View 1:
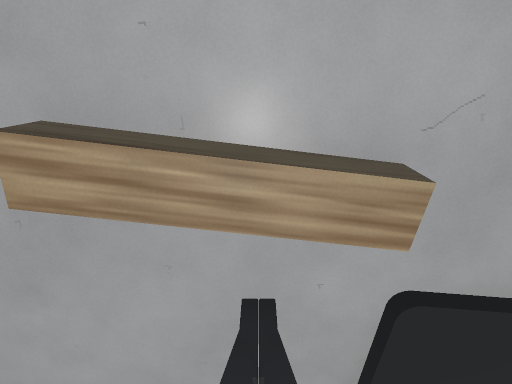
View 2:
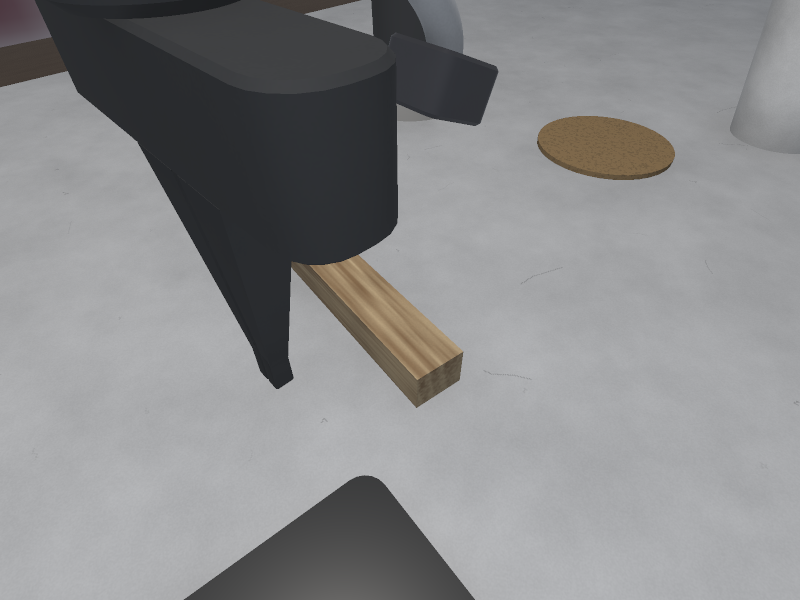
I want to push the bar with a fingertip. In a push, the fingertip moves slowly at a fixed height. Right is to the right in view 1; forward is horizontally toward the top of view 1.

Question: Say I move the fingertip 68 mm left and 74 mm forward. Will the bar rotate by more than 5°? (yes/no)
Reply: yes
